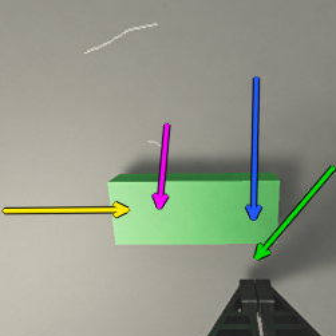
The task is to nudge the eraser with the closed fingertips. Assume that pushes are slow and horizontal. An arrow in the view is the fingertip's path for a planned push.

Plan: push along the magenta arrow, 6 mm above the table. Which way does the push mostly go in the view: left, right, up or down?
down

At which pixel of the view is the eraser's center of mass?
(196, 208)

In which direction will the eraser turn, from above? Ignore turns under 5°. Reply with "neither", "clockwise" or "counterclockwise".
counterclockwise
